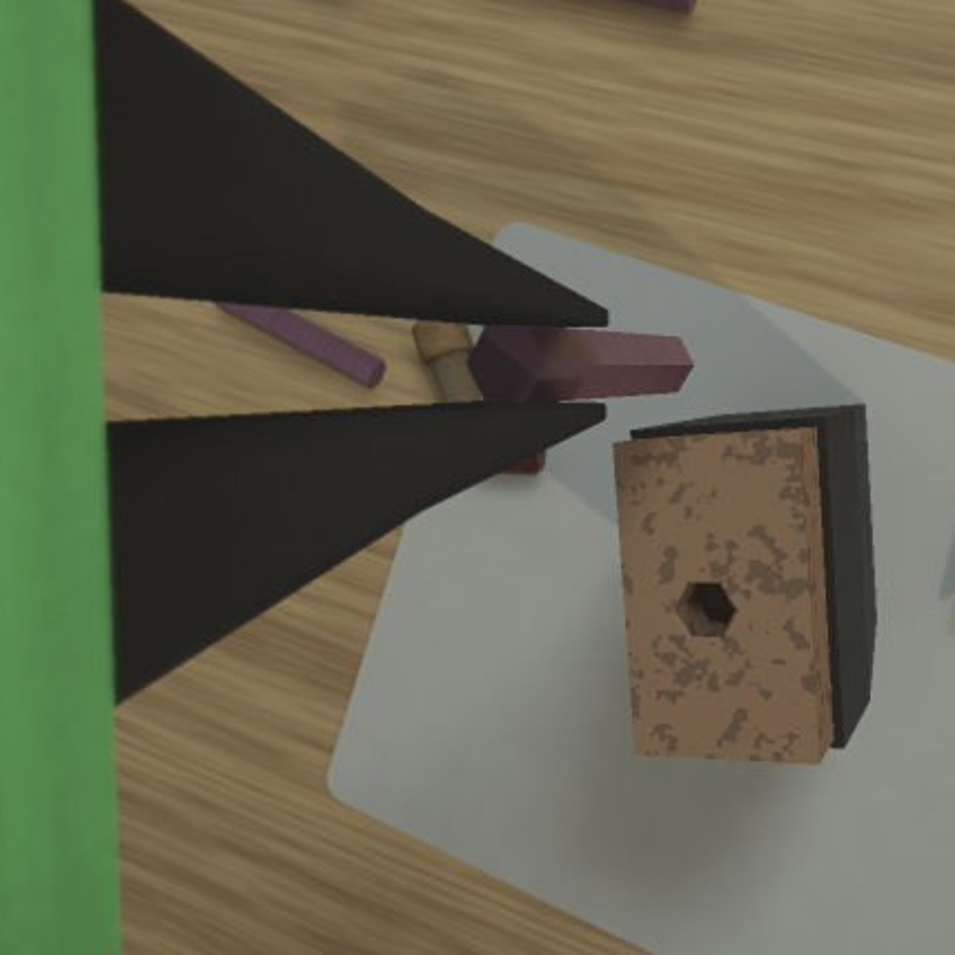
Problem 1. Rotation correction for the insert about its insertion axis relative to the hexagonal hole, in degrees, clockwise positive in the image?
-6
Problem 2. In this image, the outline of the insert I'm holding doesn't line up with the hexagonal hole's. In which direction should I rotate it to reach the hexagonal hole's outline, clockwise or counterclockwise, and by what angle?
Counterclockwise, 6°.
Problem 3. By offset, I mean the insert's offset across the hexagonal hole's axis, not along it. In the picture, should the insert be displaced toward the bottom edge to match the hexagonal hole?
Yes
